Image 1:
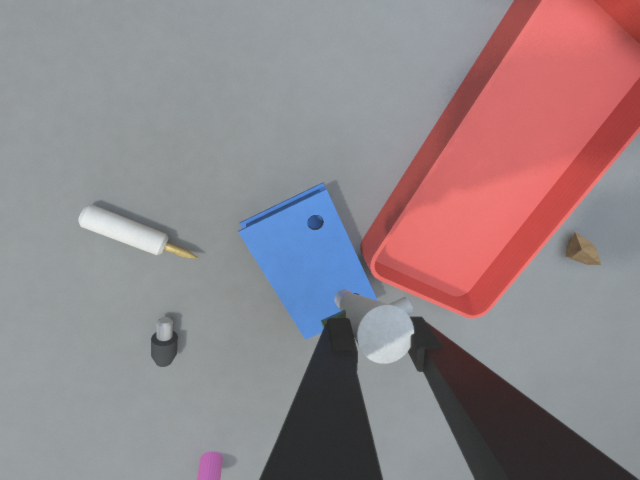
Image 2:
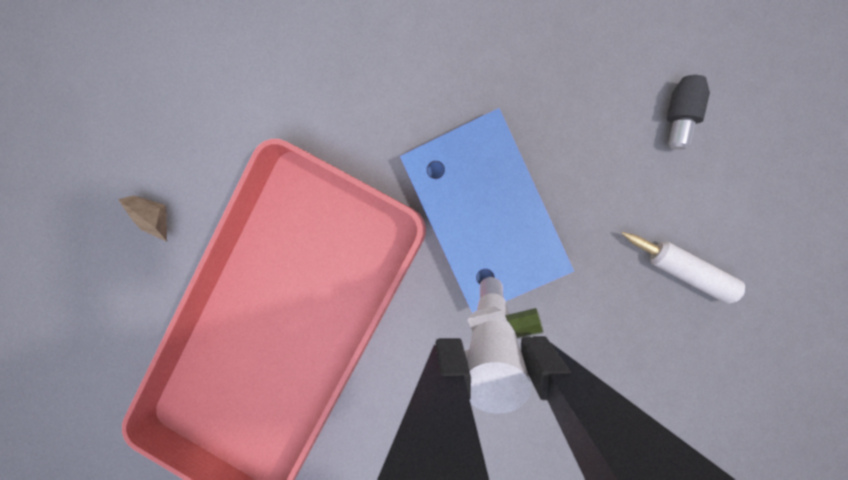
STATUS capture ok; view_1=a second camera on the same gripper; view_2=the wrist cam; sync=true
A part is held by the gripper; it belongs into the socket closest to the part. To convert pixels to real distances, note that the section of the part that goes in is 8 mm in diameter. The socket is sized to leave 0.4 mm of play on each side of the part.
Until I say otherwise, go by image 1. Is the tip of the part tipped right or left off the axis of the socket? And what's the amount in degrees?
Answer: left, 9°
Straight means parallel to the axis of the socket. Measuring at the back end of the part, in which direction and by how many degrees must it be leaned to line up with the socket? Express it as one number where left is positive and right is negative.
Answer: +9°
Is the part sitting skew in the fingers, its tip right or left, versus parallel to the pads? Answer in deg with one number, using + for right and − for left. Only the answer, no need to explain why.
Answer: -8
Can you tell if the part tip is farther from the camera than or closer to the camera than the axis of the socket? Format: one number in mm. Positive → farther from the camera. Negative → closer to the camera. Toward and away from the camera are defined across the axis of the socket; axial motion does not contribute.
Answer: 6
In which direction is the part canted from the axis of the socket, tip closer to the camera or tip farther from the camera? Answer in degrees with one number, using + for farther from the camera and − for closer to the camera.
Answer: 21
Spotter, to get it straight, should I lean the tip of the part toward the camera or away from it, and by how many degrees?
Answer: Toward the camera, 21°
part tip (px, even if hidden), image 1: (343, 298)
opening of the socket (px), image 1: (315, 222)
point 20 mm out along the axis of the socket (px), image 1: (320, 237)
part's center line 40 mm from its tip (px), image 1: (375, 325)
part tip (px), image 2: (491, 285)
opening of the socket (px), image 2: (485, 277)
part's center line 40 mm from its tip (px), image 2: (495, 363)
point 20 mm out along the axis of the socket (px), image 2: (488, 283)
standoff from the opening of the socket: 68 mm
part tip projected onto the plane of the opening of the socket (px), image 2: (480, 266)
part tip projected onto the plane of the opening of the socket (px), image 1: (319, 231)
